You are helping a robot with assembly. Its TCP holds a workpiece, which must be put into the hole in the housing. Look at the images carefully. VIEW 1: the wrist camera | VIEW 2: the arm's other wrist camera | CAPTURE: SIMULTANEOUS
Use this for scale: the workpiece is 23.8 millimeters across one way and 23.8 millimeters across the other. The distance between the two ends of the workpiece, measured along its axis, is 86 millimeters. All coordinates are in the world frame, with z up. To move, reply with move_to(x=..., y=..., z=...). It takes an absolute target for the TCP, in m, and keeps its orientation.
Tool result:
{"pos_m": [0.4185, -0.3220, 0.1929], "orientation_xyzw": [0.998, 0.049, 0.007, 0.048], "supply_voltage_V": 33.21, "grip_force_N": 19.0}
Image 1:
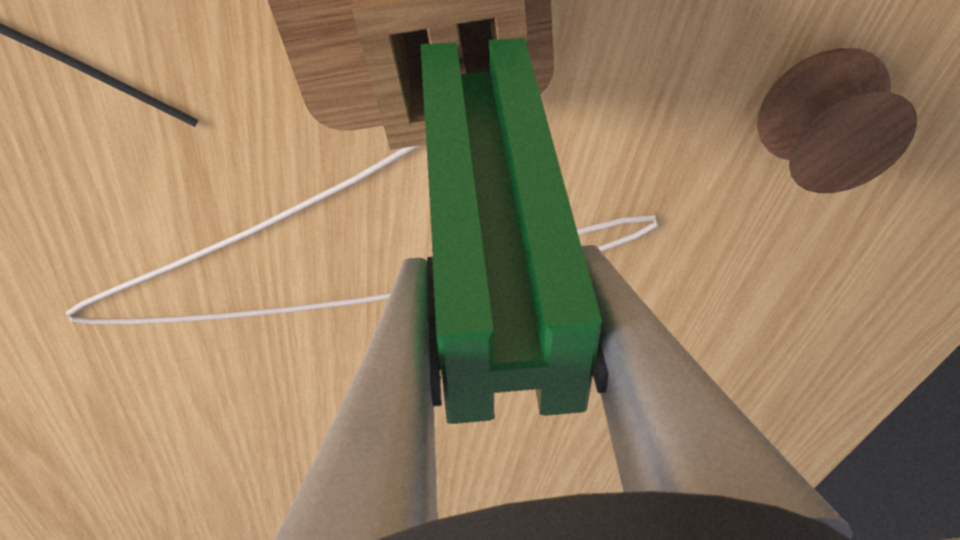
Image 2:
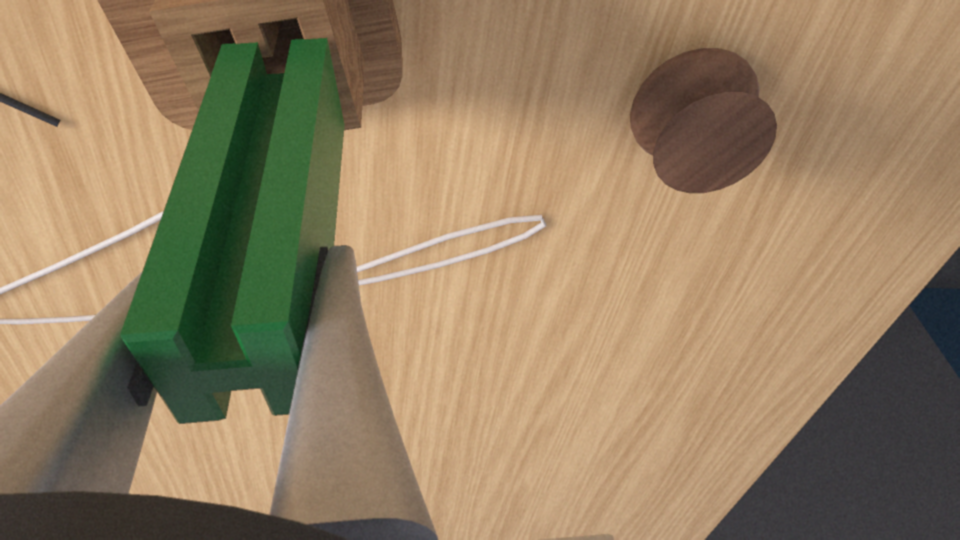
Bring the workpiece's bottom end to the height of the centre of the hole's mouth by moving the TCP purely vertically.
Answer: move_to(x=0.4185, y=-0.3220, z=0.1904)
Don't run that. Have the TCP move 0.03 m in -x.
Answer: move_to(x=0.3885, y=-0.3220, z=0.1929)
